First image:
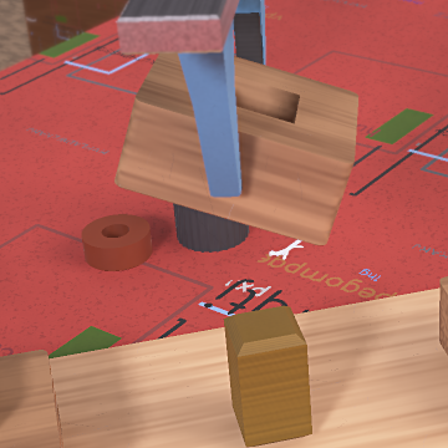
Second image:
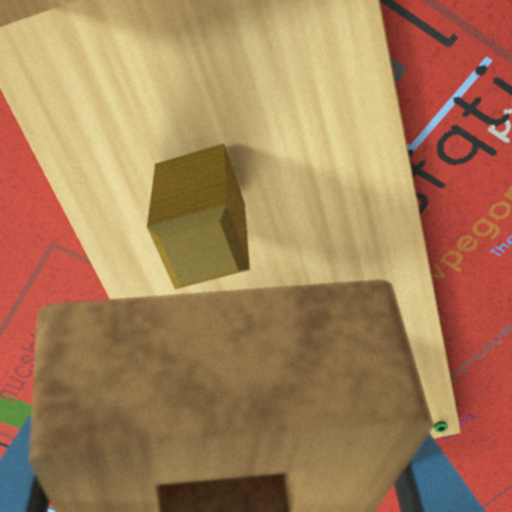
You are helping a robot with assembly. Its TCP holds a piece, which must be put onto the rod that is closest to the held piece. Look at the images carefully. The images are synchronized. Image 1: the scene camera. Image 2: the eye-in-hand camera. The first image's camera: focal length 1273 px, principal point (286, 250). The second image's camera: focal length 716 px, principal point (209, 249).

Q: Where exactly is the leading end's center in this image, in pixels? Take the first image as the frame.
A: (231, 175)

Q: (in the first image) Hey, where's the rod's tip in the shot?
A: (263, 324)

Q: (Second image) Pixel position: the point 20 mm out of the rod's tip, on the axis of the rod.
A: (197, 321)

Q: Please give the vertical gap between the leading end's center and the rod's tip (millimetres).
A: 37.0 mm

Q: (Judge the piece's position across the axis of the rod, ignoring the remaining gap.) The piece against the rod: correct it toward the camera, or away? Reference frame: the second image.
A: away

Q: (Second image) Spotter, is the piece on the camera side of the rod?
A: Yes

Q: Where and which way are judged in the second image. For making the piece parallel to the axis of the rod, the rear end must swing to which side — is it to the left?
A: Yes

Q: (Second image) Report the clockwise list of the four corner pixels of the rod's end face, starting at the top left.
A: (159, 238), (219, 221), (238, 270), (180, 285)

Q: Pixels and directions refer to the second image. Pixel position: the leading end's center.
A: (214, 372)

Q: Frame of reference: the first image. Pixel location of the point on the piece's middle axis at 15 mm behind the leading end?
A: (250, 113)

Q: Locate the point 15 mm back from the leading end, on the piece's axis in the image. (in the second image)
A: (225, 471)

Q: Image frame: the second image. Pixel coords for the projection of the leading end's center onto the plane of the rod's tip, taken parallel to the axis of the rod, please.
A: (213, 234)

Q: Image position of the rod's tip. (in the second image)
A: (199, 254)

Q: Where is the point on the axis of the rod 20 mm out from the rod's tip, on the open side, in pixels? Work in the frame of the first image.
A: (257, 249)

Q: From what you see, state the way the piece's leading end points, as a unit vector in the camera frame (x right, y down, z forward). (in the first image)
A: [-0.28, 0.86, 0.43]

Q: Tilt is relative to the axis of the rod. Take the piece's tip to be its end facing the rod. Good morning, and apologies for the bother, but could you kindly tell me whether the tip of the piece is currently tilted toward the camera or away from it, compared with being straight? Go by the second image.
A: Toward

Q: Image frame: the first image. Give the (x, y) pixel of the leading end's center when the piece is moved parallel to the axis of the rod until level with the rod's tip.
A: (244, 317)

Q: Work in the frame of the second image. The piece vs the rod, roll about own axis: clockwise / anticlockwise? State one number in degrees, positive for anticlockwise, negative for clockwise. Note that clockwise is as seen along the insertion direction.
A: -18

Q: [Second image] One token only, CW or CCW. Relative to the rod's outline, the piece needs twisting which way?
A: CCW

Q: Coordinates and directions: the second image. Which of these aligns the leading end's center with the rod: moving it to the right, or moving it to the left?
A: Left

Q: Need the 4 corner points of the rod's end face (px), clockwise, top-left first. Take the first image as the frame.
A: (232, 314), (283, 305), (295, 333), (243, 343)

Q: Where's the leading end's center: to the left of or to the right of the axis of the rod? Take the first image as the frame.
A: Left
